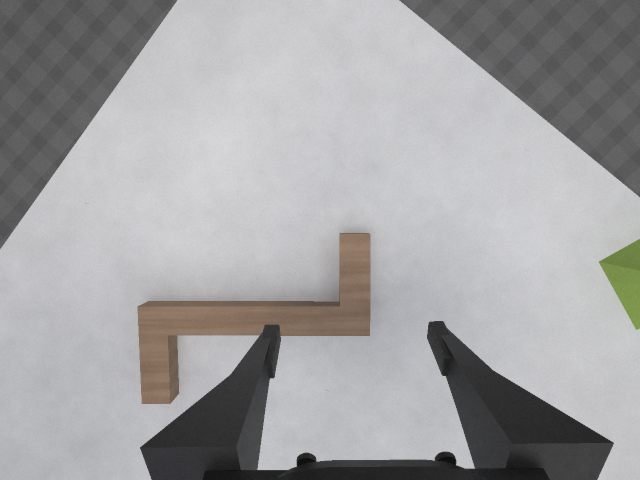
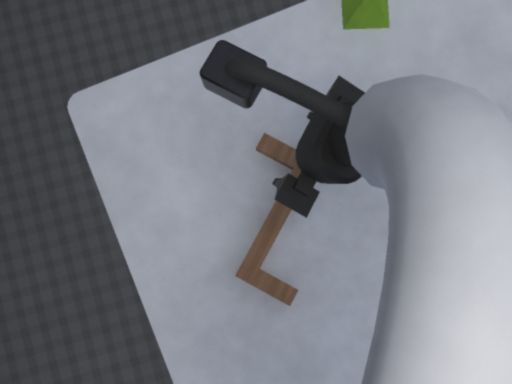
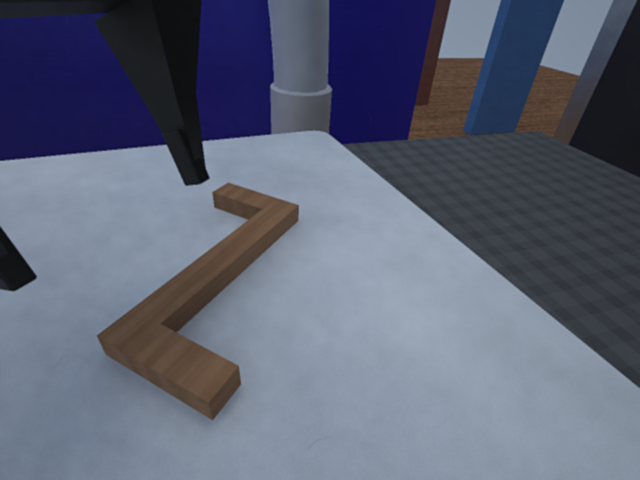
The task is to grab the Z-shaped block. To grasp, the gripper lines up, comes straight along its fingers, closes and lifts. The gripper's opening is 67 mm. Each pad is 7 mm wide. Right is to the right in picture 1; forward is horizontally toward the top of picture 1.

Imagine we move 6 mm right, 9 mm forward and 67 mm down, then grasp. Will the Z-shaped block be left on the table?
No.

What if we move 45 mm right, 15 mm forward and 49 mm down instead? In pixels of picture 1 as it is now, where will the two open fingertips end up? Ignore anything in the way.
(368, 280) and (482, 277)

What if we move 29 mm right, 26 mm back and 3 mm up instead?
(343, 390) and (493, 388)

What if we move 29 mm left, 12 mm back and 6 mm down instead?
(221, 351) and (361, 349)

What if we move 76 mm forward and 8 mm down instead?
(281, 166) and (426, 162)

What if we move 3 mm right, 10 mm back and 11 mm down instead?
(290, 345) and (426, 343)

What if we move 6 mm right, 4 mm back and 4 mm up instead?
(291, 345) and (442, 342)

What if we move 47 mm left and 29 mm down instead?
(201, 314) and (324, 311)
